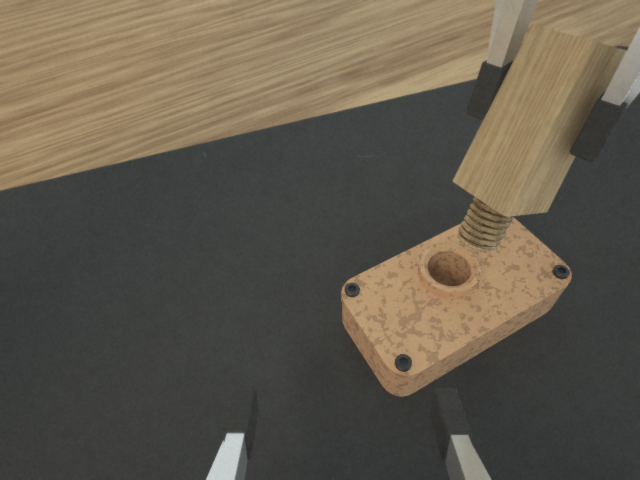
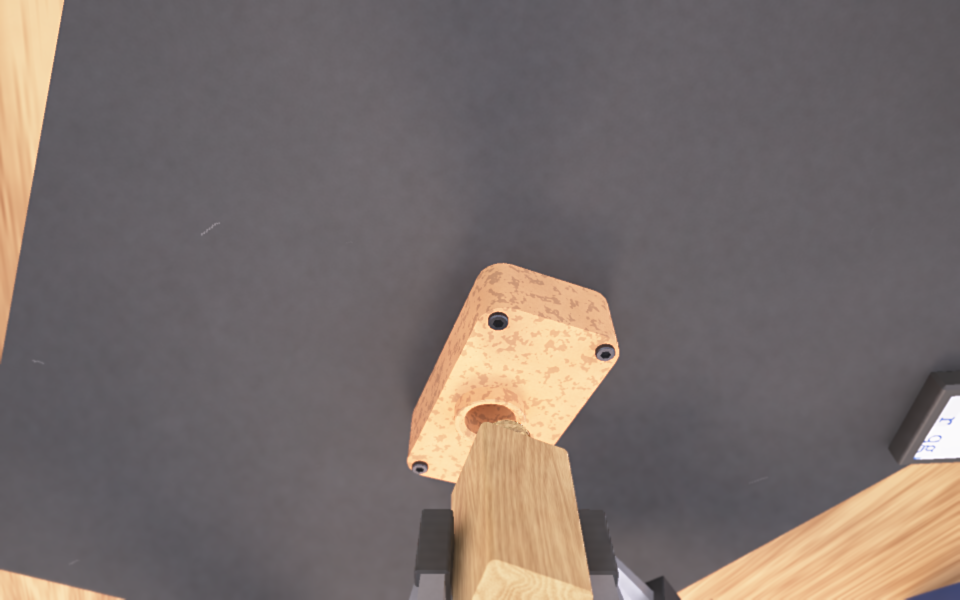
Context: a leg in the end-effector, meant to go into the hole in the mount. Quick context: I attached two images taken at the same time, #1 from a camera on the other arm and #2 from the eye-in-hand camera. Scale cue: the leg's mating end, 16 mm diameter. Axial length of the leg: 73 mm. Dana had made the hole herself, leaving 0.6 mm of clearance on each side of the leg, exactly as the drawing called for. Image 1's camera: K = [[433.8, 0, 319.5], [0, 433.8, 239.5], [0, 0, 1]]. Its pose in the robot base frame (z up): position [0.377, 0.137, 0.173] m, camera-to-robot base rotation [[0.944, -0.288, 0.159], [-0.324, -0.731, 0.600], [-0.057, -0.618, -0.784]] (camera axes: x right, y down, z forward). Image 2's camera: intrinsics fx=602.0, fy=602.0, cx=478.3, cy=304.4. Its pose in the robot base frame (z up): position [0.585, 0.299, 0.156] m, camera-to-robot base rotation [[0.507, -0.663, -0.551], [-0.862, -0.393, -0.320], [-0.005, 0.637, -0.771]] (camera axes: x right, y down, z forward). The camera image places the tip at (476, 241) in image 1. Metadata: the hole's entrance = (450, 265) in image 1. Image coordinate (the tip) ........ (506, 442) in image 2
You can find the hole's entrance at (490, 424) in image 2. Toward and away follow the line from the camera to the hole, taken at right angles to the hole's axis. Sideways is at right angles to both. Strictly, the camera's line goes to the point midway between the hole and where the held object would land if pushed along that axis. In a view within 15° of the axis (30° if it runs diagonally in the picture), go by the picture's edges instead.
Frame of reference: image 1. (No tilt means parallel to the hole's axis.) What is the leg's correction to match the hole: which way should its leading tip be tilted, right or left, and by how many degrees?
Right, 7 degrees

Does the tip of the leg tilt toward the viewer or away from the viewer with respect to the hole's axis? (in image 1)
Toward

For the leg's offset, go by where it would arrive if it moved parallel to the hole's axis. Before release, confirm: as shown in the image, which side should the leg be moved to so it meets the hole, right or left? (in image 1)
Left

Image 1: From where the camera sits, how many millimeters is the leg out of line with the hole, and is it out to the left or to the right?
6 mm, to the right

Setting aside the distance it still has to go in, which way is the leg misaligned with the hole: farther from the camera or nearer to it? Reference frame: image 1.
Farther

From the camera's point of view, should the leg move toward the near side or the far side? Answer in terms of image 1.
Toward the near side.
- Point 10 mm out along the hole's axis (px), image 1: (454, 250)
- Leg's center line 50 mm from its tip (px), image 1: (541, 113)
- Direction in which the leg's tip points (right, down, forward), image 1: [-0.23, 0.82, 0.52]
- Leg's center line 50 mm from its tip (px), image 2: (515, 544)
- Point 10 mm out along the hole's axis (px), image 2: (490, 449)
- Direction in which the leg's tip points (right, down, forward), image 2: [0.00, -0.24, 0.97]
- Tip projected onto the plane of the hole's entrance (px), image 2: (504, 410)
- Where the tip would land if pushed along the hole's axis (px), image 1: (469, 260)

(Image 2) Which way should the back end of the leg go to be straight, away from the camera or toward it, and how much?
Away from the camera, 26 degrees.
